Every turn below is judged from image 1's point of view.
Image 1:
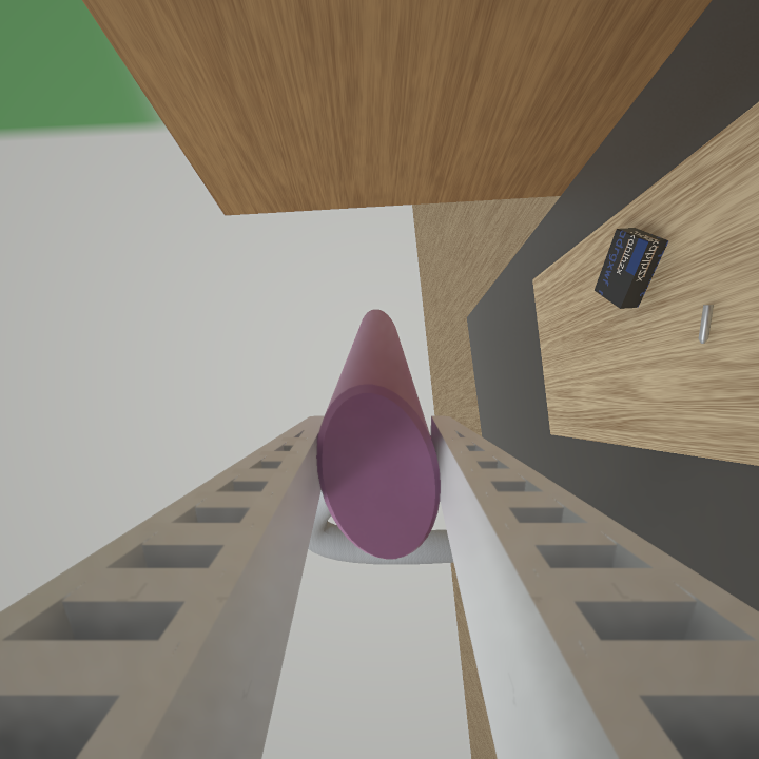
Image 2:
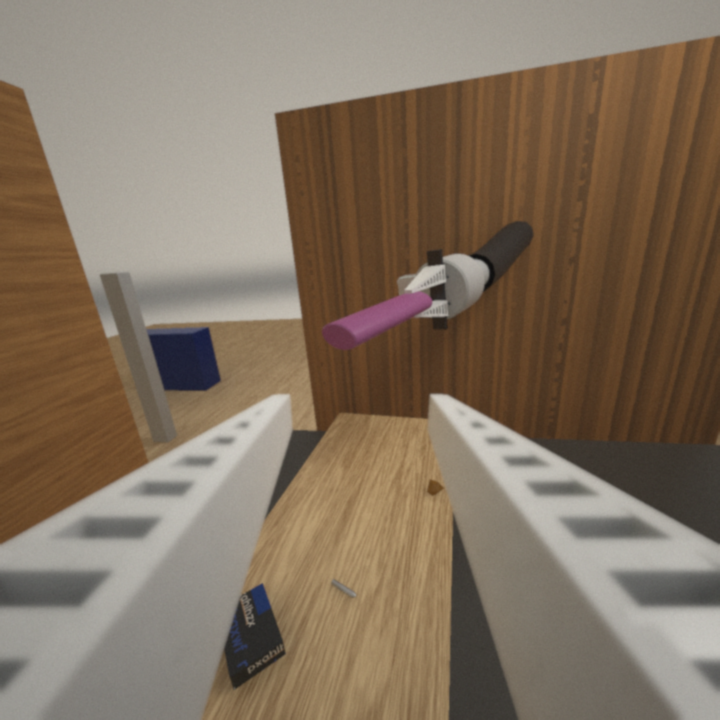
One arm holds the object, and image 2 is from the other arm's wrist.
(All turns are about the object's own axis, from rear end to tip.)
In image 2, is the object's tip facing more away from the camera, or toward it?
Toward
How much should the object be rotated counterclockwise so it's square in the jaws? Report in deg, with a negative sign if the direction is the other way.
-10
